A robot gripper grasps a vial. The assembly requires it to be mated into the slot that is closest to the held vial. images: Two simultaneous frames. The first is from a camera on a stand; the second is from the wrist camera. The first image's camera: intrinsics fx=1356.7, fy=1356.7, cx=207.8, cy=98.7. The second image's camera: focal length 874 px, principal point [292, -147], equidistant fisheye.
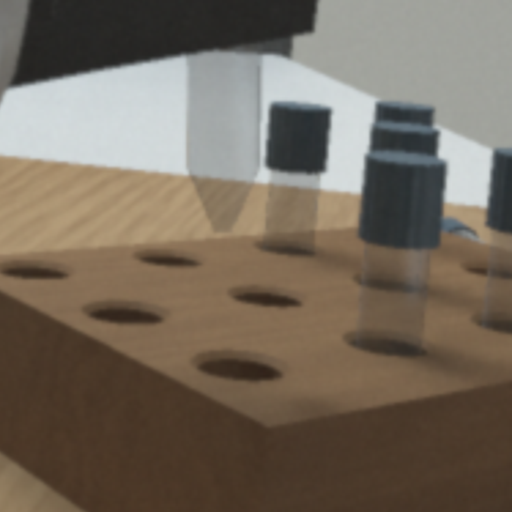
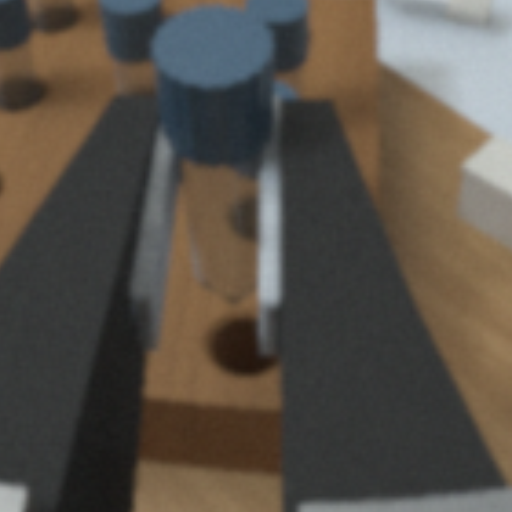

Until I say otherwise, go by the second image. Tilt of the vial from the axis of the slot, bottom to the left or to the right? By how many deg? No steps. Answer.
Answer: right, 0.6°
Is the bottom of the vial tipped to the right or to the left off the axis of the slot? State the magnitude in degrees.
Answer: right, 0.6°
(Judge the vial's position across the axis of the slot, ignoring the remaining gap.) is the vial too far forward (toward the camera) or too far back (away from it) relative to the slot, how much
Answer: too far forward, 5 mm
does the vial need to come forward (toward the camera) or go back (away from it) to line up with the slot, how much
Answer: back, 5 mm
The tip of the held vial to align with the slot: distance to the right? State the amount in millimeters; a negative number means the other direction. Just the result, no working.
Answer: 2
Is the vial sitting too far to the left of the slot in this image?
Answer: Yes
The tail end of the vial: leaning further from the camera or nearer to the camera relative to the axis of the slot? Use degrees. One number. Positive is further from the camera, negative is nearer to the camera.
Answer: -5.6
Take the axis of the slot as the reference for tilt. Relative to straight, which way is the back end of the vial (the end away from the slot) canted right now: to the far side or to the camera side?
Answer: Camera side
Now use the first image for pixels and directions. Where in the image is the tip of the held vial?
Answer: [222, 230]
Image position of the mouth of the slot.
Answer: [240, 364]
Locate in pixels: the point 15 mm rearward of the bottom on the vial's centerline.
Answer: [223, 135]
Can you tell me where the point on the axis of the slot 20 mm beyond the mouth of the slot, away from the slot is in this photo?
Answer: [251, 240]
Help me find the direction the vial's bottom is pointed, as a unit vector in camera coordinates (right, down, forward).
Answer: [-0.01, 0.99, 0.17]
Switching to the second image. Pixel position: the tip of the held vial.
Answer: [233, 297]
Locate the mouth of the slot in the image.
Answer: [247, 343]
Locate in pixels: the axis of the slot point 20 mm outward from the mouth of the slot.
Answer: [243, 280]
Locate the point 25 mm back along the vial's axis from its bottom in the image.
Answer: [225, 210]
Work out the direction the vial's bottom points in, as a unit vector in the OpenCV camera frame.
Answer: [0.00, 0.86, 0.51]
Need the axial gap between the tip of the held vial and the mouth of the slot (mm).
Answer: 22 mm
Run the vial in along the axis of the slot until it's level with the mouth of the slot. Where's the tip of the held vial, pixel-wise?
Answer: [238, 364]
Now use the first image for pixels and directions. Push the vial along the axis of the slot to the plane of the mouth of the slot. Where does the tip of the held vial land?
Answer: [211, 367]
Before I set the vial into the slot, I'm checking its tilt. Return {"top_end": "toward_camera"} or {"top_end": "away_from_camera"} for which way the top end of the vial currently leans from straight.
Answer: {"top_end": "toward_camera"}
